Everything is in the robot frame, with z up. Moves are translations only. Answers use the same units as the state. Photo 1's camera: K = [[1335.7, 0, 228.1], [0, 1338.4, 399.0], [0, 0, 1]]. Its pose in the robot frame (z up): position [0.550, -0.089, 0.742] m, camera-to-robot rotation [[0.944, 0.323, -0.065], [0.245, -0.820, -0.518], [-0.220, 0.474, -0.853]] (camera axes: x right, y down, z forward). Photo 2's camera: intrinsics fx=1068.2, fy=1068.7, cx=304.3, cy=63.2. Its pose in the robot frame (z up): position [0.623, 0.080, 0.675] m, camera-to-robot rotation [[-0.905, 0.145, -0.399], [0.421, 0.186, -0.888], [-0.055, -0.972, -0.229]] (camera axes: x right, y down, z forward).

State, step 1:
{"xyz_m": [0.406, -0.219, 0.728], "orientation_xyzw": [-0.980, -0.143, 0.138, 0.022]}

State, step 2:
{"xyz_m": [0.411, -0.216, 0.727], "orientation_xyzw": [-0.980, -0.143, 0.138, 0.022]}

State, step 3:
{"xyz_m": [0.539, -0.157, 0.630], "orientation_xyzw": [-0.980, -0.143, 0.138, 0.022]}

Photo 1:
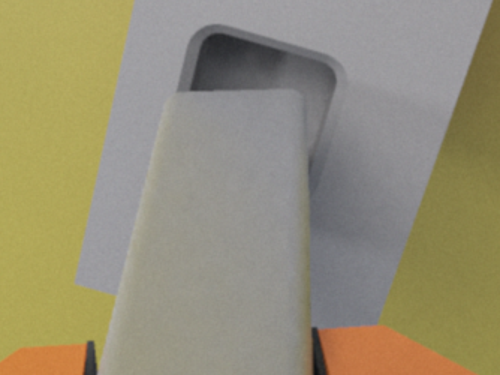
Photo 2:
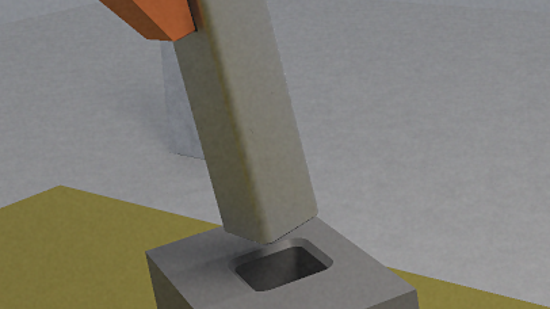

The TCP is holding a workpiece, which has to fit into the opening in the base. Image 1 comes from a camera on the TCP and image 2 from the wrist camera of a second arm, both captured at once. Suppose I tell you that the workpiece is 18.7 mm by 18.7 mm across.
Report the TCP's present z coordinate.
0.630
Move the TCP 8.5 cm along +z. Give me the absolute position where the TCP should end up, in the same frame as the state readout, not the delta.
[0.539, -0.157, 0.715]
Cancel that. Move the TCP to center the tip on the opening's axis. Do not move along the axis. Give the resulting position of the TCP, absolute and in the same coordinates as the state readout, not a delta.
[0.540, -0.155, 0.630]
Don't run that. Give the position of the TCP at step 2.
[0.411, -0.216, 0.727]
